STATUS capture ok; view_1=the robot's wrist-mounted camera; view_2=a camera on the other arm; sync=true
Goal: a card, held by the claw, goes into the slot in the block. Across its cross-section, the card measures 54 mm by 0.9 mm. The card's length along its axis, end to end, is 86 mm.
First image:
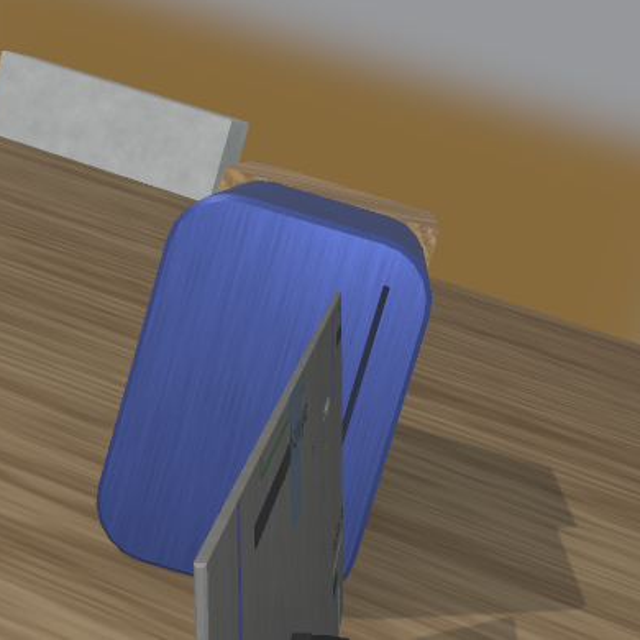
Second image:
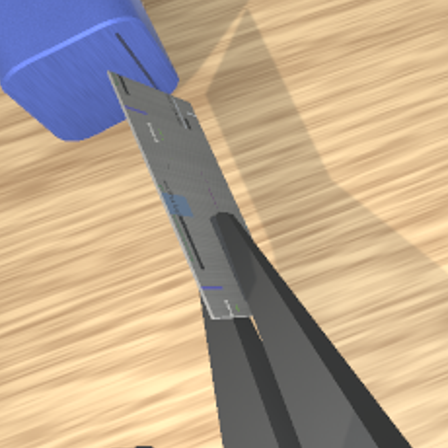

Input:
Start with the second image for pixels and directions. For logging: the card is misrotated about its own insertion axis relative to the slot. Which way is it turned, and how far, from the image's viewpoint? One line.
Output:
counterclockwise 16 degrees
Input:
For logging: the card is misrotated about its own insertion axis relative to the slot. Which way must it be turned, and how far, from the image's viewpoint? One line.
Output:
clockwise 16 degrees
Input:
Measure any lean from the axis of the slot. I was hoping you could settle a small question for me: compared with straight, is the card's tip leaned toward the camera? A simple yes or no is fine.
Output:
Yes
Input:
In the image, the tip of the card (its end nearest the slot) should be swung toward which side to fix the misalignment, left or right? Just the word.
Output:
left
